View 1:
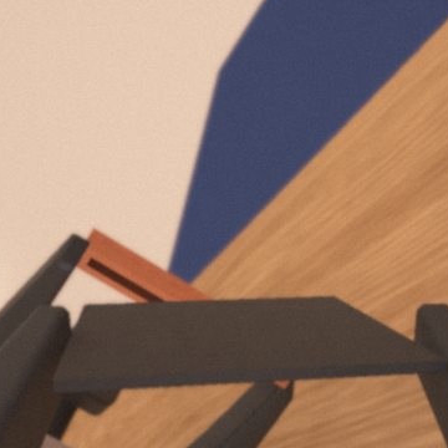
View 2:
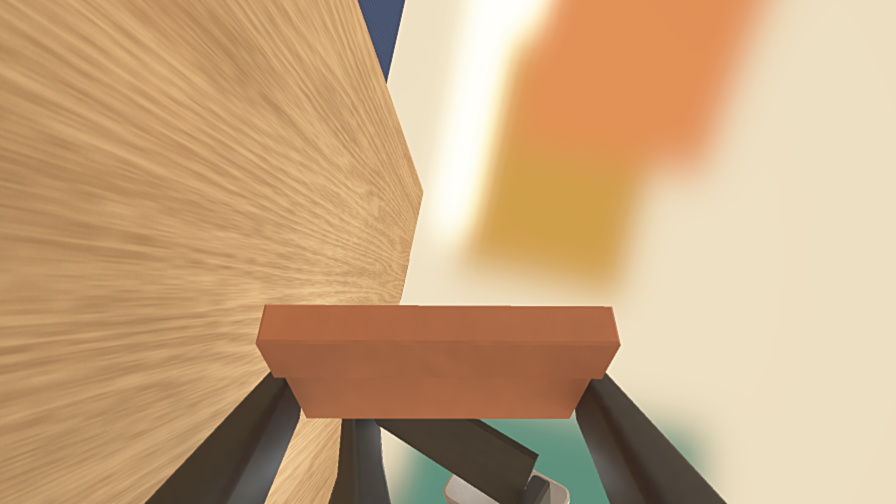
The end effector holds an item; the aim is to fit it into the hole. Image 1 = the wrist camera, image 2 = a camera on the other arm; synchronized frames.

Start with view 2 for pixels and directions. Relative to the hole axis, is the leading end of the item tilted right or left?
Left
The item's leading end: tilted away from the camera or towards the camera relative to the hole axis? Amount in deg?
0°
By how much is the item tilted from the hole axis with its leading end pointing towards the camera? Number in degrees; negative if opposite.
0
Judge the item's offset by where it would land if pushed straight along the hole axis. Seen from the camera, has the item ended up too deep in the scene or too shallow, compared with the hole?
Too deep
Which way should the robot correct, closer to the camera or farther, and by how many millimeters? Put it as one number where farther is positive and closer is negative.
-9.2 mm
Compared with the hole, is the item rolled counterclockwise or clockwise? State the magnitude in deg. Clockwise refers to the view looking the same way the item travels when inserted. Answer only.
32° counterclockwise
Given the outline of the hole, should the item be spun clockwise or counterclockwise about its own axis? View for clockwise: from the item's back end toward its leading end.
Clockwise
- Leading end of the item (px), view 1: (212, 303)
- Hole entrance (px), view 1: (189, 320)
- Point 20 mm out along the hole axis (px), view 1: (197, 337)
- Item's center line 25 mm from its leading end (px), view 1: (225, 322)
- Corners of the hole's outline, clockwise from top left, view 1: (91, 257), (286, 372), (282, 380), (86, 265)
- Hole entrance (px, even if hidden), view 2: (438, 407)
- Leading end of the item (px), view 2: (439, 399)
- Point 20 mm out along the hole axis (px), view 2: (438, 432)
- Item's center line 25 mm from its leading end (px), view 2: (441, 427)
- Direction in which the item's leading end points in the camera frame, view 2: [-0.01, -0.60, -0.80]
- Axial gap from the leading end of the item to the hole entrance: 16.7 mm
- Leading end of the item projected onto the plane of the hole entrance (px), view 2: (439, 376)
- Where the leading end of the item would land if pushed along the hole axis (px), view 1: (205, 292)
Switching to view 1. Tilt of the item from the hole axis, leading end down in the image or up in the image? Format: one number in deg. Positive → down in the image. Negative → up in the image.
+1
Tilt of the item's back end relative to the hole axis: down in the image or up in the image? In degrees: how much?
1° up
